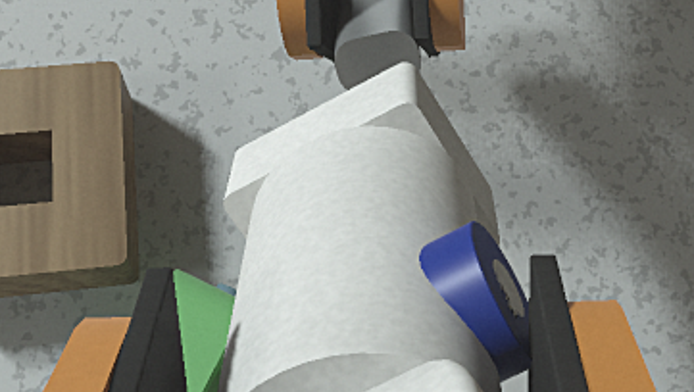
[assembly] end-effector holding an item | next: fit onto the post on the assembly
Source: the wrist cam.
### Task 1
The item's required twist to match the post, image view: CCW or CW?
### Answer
CW
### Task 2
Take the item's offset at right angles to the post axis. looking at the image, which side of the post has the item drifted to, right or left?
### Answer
left
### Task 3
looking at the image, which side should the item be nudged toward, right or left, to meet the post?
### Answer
right
